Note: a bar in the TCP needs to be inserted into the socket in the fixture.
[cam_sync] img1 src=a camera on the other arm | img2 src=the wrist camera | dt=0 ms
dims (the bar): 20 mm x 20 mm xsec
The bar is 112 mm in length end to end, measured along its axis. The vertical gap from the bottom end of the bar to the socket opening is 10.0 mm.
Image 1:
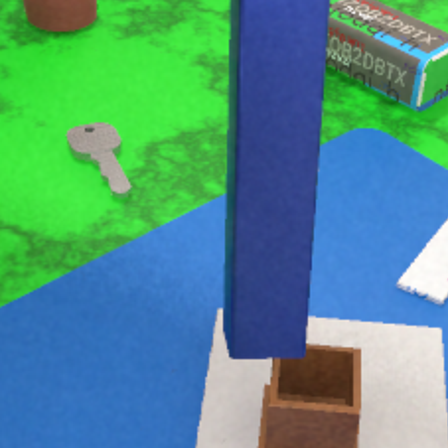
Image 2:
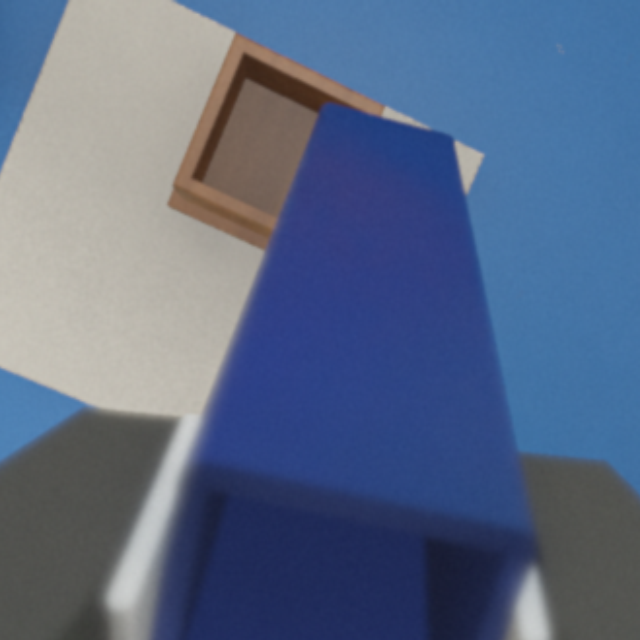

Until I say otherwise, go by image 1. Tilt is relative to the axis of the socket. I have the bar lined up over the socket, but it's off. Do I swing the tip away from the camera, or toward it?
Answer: Away from the camera.
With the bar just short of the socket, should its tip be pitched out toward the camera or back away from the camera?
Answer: Back away from the camera
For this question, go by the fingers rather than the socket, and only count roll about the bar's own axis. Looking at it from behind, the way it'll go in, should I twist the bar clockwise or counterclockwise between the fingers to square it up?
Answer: counterclockwise
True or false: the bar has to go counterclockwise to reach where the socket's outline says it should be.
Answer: False.
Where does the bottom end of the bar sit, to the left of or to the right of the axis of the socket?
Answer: Left
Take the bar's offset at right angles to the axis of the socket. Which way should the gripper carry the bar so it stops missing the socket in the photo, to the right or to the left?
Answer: It should carry it to the right.
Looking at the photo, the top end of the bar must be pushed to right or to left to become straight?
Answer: right
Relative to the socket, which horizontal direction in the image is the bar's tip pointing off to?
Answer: Right
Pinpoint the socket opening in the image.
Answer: [316, 375]
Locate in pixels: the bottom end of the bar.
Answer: [263, 342]
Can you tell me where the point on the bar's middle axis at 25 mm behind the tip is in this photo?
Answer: [267, 253]
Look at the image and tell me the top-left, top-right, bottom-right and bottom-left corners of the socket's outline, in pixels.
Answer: [281, 345], [353, 352], [352, 406], [276, 399]
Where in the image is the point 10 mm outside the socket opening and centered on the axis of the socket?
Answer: [319, 349]
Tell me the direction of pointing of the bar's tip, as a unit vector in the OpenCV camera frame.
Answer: [-0.04, 0.87, 0.49]
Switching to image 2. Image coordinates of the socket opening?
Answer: [279, 145]
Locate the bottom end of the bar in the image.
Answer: [374, 186]
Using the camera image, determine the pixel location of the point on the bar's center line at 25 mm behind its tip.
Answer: [369, 232]
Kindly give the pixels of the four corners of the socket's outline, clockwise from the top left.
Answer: [243, 51], [367, 112], [314, 235], [190, 178]
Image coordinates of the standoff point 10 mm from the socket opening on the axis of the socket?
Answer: [280, 135]
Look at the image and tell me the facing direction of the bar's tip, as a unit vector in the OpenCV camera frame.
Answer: [-0.02, -0.47, 0.88]
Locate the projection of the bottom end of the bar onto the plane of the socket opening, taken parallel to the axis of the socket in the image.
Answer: [368, 193]
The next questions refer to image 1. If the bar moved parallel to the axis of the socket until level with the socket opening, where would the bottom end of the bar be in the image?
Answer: [261, 368]
